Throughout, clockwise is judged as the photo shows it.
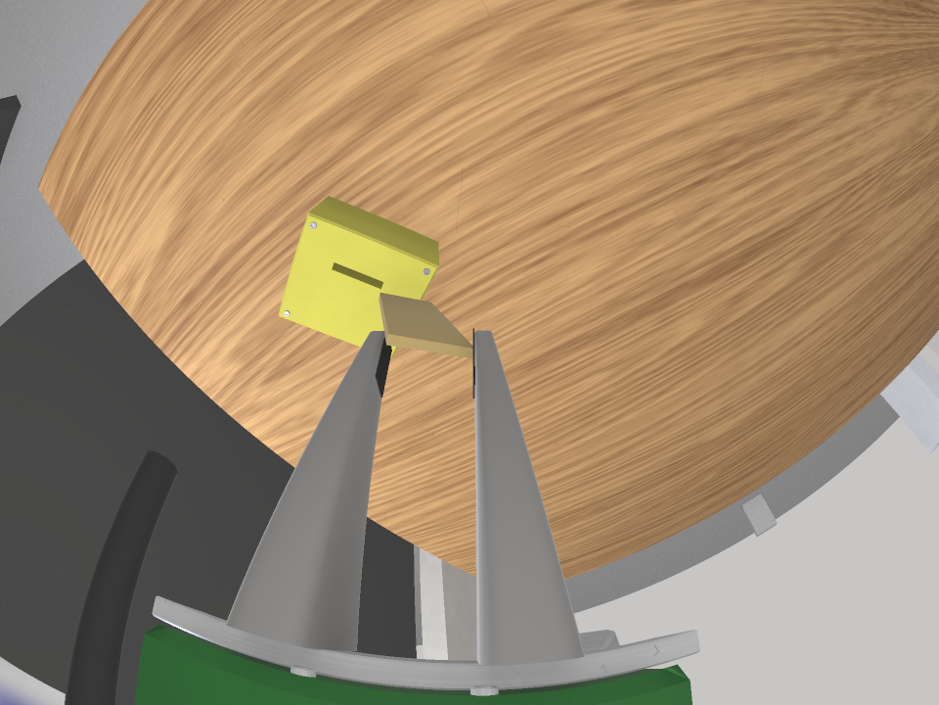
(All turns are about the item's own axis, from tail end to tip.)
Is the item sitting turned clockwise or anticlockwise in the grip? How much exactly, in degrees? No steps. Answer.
Clockwise, 14.3 deg
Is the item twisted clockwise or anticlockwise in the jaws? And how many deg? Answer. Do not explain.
Clockwise, 14.3 deg
